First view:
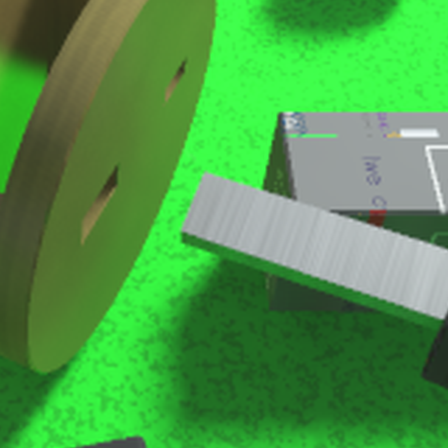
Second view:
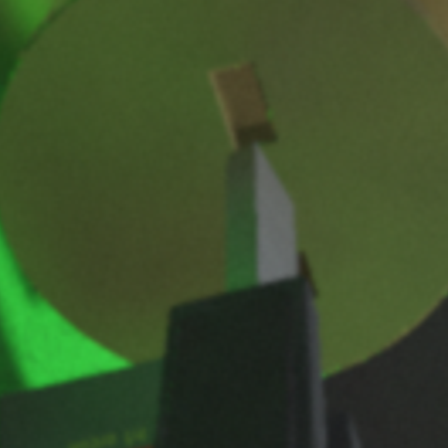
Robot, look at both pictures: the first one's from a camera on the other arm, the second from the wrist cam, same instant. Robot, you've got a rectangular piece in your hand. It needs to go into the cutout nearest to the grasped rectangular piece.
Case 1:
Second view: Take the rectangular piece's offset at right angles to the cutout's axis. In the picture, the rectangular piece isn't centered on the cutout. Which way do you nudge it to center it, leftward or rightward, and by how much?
Leftward, 2.3 mm
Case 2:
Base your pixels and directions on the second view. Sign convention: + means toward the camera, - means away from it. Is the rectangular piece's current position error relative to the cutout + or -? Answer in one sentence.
The error is -.
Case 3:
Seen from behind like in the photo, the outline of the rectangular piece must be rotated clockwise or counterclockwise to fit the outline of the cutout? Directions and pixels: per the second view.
clockwise
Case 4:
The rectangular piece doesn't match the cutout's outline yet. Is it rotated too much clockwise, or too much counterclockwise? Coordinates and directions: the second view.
It's rotated too much counterclockwise.
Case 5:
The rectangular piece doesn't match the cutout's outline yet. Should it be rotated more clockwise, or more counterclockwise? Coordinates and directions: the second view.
It should be rotated more clockwise.
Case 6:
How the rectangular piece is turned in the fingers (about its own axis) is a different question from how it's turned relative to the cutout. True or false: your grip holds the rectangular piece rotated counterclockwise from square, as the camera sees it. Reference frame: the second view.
True
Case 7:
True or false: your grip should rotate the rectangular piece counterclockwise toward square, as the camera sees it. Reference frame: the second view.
False
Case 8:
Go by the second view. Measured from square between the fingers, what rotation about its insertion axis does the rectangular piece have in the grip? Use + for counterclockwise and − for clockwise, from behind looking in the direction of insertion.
11°
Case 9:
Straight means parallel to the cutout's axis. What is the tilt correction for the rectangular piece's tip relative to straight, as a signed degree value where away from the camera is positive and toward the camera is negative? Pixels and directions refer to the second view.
+4°
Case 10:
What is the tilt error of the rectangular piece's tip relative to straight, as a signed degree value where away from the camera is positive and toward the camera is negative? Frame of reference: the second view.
-4°
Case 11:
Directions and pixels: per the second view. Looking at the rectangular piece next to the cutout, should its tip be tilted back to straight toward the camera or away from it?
Its tip should be tilted back away from the camera.
